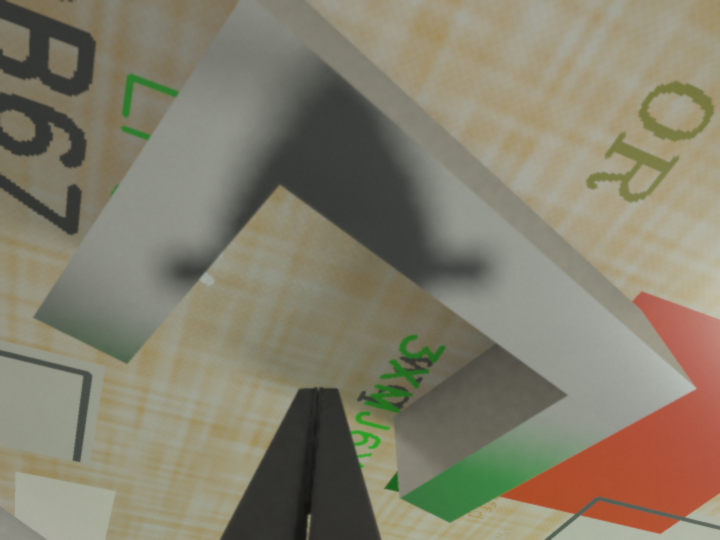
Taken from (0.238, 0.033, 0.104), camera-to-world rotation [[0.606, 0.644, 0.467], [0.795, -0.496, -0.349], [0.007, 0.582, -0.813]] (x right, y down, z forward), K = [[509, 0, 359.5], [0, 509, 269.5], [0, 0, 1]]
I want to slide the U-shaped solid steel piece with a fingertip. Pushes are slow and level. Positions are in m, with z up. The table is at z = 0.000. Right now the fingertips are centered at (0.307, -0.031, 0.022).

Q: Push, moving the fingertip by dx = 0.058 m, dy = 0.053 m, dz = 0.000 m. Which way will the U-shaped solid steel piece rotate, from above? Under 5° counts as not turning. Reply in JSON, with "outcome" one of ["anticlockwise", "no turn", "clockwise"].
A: {"outcome": "anticlockwise"}

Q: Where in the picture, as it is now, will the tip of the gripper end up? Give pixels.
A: (625, 428)

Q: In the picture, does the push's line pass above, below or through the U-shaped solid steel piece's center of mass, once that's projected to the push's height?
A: Below it

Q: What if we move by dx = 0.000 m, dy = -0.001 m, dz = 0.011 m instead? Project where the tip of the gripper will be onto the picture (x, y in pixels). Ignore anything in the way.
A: (314, 433)

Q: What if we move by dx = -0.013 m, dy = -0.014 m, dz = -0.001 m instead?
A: (237, 385)
